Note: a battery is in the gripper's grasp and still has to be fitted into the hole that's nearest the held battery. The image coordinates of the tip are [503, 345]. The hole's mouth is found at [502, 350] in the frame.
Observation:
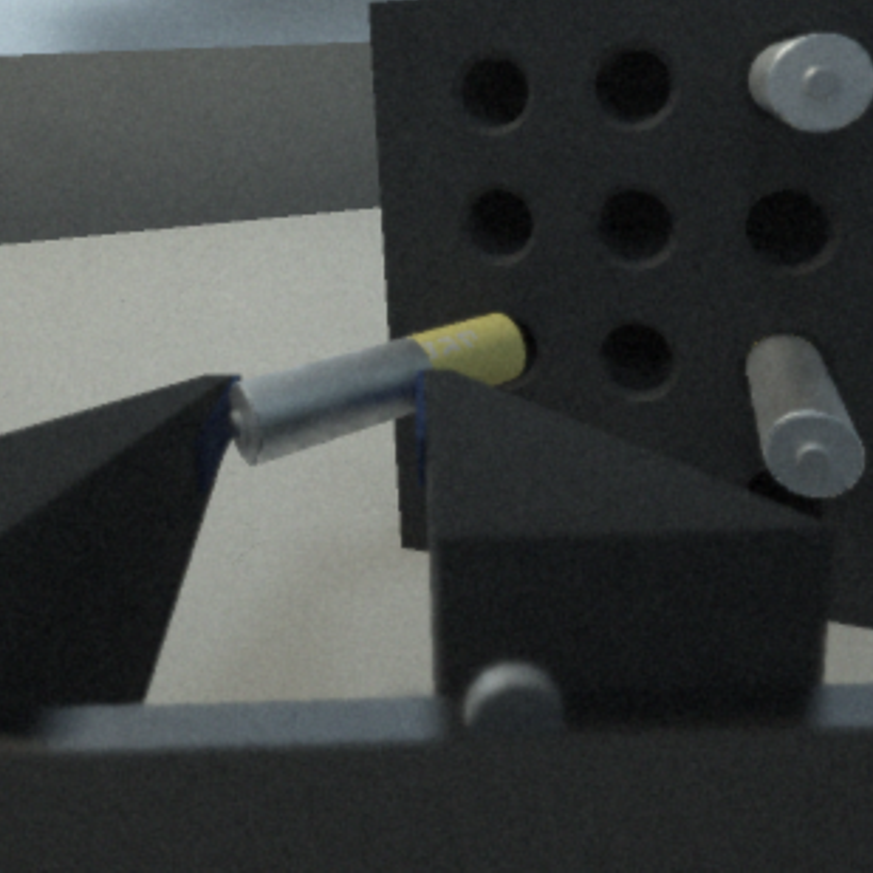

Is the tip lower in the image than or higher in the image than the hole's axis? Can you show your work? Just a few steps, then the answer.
Tip at [503, 345], hole at [502, 350]
Gap along the axis ≈ 3.9 mm
Pushed straight in, it lands at [509, 337]
Its miss has a component of 14.0 px toward the top of the picture
Scale that way ≈ 5.77 px/mm
Offset = 14.0 / 5.77 = 2.4 mm
So: higher
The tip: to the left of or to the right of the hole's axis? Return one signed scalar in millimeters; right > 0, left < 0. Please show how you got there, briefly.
Tip at [503, 345], hole at [502, 350]
Gap along the axis ≈ 3.9 mm
Pushed straight in, it lands at [509, 337]
Its miss has a component of 6.8 px right
Scale that way ≈ 5.97 px/mm
Offset = 6.8 / 5.97 = 1.1 mm
So: +1.1
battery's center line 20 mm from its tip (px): [400, 377]
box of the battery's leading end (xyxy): [483, 314, 525, 377]
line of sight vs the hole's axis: 25°
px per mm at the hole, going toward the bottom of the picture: 5.7
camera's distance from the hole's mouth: 12.7 cm
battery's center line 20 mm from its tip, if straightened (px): [469, 397]
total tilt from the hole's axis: 35°
